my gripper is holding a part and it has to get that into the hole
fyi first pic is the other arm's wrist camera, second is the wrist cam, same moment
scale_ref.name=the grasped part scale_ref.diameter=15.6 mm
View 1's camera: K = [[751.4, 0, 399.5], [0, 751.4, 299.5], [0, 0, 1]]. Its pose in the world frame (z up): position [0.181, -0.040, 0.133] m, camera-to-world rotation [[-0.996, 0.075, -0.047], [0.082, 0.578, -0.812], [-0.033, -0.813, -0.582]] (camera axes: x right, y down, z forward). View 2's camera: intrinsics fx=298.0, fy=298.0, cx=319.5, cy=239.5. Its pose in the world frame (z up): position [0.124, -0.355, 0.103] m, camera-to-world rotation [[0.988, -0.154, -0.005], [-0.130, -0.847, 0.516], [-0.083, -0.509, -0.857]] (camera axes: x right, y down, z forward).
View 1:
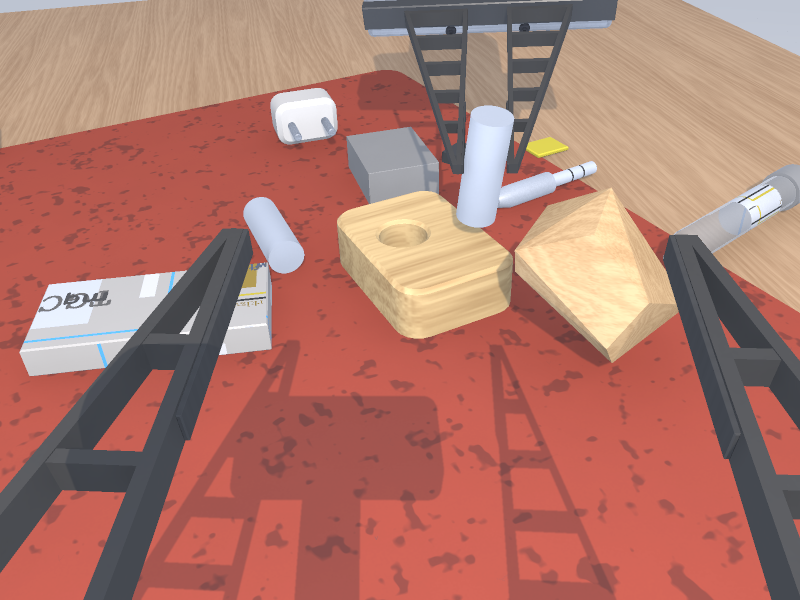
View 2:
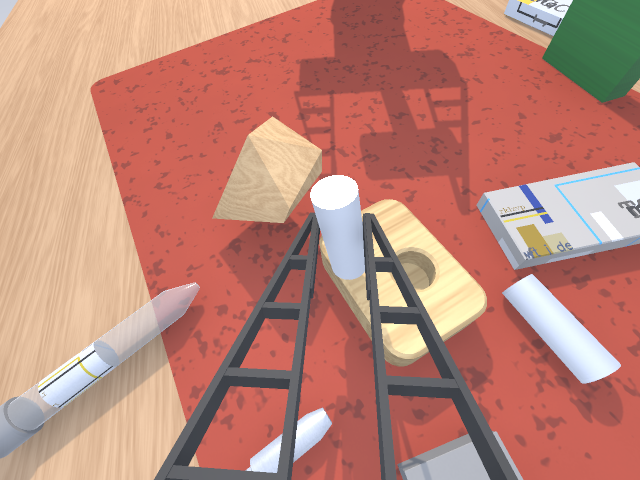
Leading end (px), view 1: [475, 215]
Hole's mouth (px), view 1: [403, 232]
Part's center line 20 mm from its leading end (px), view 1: [482, 172]
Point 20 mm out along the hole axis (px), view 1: [401, 188]
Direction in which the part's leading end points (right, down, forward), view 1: [-0.07, 0.74, 0.67]
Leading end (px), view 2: [349, 264]
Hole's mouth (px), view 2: [413, 268]
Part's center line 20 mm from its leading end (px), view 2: [343, 236]
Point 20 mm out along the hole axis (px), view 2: [423, 247]
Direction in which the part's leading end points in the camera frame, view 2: [0.19, 0.60, 0.78]
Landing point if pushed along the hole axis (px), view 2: [349, 271]
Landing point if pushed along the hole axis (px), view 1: [475, 232]

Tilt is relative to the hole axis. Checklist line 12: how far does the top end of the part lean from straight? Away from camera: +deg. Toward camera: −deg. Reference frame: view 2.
4.4°

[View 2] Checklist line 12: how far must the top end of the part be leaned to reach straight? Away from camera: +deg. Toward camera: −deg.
-4.4°

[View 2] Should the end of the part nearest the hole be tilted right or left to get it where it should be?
left

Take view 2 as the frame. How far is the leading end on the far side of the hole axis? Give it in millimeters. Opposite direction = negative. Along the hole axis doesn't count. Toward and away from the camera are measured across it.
-8.6

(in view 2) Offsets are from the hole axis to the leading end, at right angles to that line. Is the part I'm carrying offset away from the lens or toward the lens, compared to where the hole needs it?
It's offset toward the lens.

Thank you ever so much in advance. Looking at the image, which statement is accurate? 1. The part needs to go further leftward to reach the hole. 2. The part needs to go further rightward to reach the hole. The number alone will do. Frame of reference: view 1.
1
